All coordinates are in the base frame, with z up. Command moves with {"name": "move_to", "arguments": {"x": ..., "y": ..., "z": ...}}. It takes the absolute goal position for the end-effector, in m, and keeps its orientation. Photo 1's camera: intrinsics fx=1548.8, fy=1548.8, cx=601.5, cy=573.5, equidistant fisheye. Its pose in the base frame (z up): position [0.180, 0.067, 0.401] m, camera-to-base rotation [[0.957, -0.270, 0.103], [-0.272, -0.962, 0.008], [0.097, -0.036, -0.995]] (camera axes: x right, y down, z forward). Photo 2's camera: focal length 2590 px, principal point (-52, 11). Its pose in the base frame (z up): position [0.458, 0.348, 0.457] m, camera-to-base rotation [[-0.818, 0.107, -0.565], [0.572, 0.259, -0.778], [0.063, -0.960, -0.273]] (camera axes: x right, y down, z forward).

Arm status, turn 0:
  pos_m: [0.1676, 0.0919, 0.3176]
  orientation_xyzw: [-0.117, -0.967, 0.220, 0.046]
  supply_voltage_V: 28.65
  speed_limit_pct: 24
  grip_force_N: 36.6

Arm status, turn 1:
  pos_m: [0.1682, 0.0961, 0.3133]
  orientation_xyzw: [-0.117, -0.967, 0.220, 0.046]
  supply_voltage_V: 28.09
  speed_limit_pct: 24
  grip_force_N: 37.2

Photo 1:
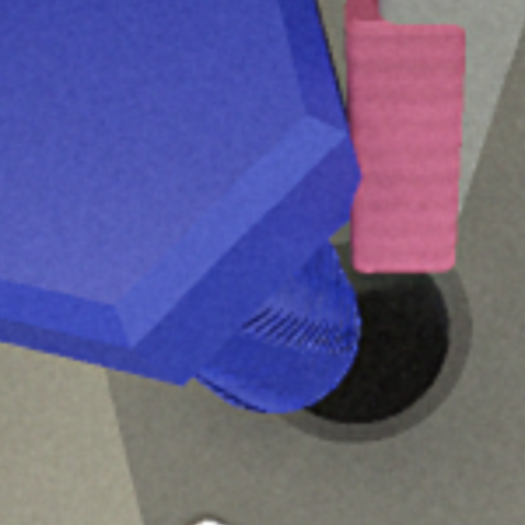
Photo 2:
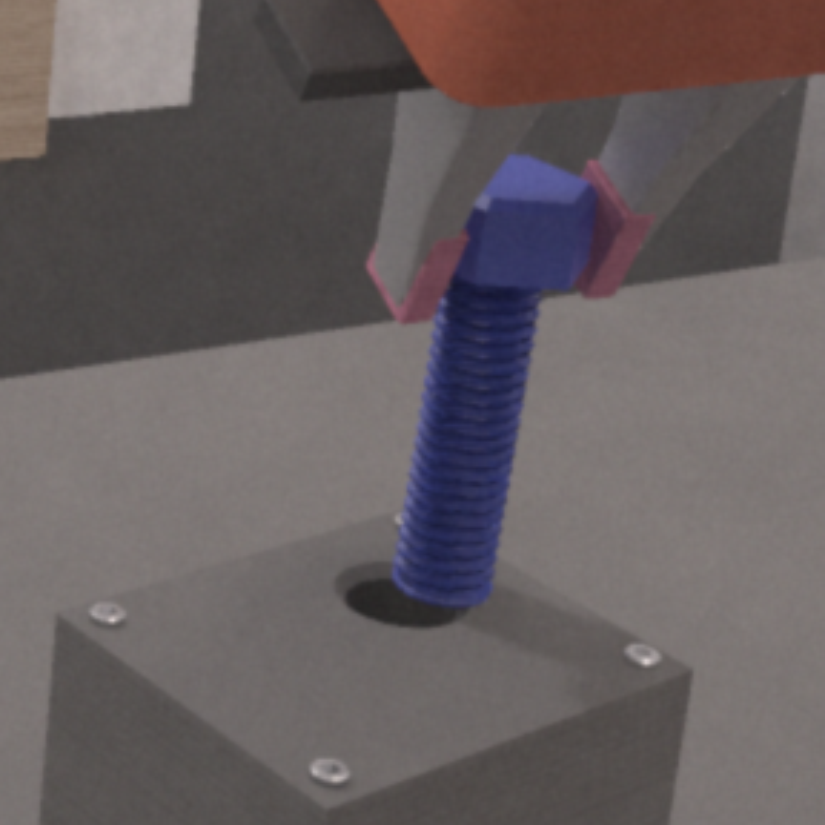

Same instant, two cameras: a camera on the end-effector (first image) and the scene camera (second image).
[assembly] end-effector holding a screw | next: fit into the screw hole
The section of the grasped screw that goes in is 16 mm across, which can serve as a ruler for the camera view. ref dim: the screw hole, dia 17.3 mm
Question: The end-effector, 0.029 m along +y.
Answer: {"name": "move_to", "arguments": {"x": 0.1682, "y": 0.1251, "z": 0.3133}}

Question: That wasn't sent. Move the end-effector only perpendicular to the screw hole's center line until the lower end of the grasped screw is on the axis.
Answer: {"name": "move_to", "arguments": {"x": 0.1752, "y": 0.0945, "z": 0.3133}}

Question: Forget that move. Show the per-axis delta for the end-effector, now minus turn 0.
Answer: [0.0006, 0.0042, -0.0043]
